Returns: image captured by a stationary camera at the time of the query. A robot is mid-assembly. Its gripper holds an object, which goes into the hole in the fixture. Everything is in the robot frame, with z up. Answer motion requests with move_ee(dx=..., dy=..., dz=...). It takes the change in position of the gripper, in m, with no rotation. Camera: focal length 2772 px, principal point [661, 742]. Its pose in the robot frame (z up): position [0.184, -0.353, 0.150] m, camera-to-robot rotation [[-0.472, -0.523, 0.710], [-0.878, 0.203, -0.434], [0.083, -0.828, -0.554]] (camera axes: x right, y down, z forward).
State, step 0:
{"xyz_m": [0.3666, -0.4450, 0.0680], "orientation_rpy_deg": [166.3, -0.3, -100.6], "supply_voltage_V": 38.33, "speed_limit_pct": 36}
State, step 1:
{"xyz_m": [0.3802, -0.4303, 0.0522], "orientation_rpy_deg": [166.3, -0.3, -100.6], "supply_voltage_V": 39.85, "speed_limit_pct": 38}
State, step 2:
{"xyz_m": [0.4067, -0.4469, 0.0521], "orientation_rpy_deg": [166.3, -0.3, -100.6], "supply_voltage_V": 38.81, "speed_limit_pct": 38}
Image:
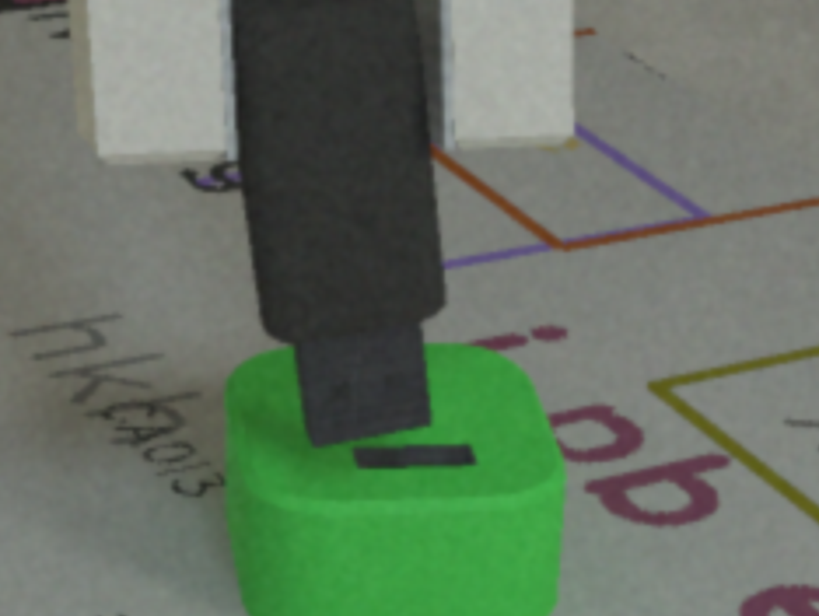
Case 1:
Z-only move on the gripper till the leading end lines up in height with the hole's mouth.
move_ee(dx=0.0000, dy=0.0000, dz=-0.0068)
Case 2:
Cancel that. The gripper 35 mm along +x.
move_ee(dx=0.0350, dy=0.0000, dz=0.0000)
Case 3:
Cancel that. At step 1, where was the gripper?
[0.3802, -0.4303, 0.0522]
